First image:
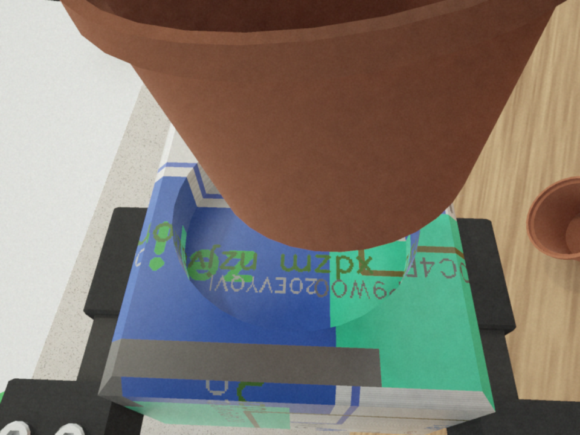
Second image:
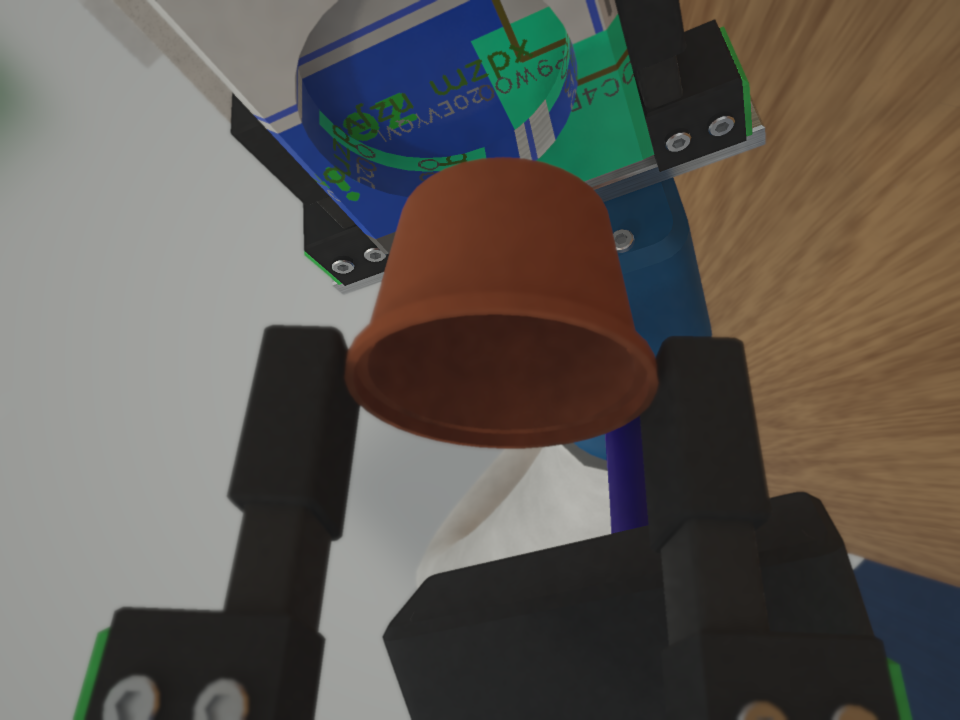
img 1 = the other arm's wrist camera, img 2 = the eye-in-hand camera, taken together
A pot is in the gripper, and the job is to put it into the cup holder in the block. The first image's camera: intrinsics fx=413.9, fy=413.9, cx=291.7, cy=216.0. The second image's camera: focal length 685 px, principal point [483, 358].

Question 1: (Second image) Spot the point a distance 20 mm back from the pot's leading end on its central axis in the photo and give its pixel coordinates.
[501, 358]

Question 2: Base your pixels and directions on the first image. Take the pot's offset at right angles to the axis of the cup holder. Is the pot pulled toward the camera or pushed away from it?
pulled

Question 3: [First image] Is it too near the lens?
Yes

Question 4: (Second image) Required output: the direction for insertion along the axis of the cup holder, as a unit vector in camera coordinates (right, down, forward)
[-0.12, -0.87, 0.48]

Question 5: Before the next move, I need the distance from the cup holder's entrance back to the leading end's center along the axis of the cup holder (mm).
23.5 mm

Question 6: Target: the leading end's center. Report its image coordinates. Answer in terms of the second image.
[504, 234]

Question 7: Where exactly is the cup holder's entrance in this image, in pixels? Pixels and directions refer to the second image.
[439, 102]

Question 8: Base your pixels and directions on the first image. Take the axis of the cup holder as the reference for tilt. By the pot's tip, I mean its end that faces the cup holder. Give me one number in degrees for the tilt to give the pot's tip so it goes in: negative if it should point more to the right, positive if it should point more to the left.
+8.7°

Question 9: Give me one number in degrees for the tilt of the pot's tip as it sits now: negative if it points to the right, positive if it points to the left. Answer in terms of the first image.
-8.7°

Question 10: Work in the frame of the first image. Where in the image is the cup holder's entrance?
[296, 209]

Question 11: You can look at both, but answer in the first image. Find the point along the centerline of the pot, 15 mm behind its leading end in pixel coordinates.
[327, 21]

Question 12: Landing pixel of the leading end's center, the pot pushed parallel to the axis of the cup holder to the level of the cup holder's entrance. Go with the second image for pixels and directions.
[483, 117]

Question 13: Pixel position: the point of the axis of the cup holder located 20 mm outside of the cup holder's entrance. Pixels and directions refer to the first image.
[297, 127]

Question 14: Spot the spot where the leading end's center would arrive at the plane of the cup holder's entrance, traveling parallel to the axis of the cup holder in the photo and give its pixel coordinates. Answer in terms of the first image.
[324, 241]

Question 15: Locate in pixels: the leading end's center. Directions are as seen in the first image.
[337, 144]

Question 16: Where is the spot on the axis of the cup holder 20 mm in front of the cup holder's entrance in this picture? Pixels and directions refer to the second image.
[452, 202]

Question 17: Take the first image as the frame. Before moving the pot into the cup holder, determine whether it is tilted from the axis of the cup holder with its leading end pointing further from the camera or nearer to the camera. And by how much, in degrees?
Nearer, 3.2 deg

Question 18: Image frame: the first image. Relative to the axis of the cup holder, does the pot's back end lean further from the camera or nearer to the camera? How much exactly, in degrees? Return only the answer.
Further, 3.2 deg
